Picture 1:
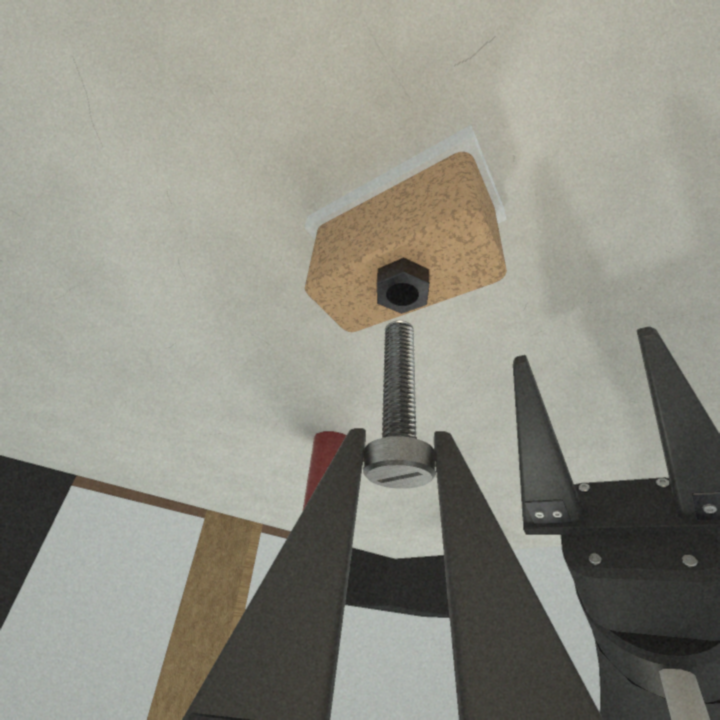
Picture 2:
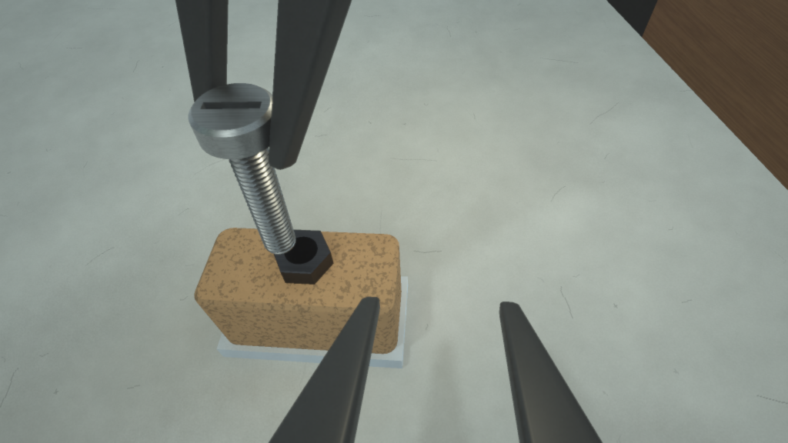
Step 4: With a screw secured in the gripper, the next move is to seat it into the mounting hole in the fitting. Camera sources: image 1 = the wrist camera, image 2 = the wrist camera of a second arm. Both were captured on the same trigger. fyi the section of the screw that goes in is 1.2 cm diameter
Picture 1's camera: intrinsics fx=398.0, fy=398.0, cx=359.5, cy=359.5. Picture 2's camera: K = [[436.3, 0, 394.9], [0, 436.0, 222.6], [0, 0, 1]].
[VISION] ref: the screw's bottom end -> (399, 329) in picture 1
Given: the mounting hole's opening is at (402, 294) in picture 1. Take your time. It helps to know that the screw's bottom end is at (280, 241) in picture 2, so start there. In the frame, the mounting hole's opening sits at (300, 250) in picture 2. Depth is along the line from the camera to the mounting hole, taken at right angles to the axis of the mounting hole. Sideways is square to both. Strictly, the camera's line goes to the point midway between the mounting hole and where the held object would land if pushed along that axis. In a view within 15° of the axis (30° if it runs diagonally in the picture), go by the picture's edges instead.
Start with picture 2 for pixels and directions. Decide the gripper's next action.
Move the screw 6 mm to the right and 3 mm further from the camera. Then push it straight in.
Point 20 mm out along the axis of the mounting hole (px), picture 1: (401, 332)
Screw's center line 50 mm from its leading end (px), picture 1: (399, 444)
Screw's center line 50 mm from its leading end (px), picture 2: (243, 138)
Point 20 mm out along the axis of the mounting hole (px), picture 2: (289, 219)
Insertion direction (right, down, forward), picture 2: [0.04, 0.62, 0.79]
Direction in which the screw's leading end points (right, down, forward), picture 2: [0.01, 0.62, 0.78]
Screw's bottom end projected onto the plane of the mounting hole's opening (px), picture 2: (288, 260)
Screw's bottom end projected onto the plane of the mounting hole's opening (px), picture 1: (399, 305)
